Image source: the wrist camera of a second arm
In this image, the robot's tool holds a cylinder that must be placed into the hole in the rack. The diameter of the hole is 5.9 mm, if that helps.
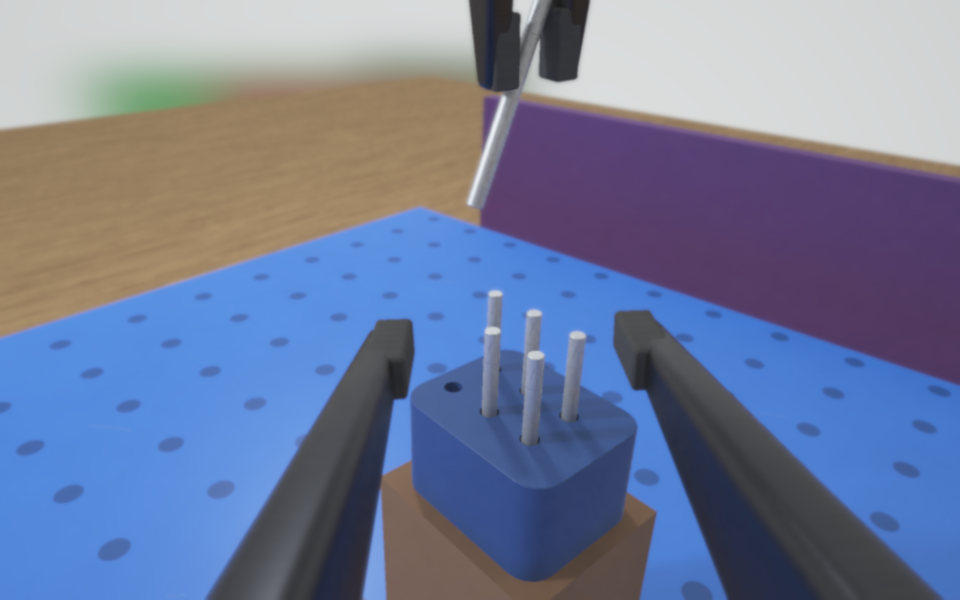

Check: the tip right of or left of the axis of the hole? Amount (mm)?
Right, 5.0 mm
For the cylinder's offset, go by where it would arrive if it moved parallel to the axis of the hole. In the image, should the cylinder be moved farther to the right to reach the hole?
No
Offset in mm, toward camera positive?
8.7 mm
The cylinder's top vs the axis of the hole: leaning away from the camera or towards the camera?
Away
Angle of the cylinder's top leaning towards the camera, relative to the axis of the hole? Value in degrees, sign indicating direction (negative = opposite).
-12
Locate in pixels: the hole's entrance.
[453, 387]
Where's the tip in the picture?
[474, 206]
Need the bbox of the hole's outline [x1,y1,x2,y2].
[443, 381, 462, 392]
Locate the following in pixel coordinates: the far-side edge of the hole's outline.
[453, 381]
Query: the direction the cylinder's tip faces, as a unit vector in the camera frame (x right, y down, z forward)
[-0.32, 0.92, 0.23]
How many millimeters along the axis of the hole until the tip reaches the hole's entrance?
62.0 mm
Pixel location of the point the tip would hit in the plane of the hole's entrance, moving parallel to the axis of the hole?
[469, 403]
